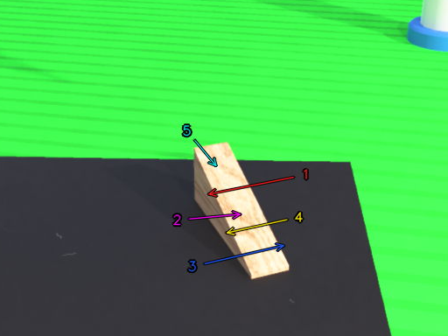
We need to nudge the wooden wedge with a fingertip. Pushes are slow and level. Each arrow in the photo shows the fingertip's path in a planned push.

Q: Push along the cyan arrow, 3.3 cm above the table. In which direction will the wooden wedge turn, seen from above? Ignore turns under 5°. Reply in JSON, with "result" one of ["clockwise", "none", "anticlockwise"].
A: {"result": "none"}
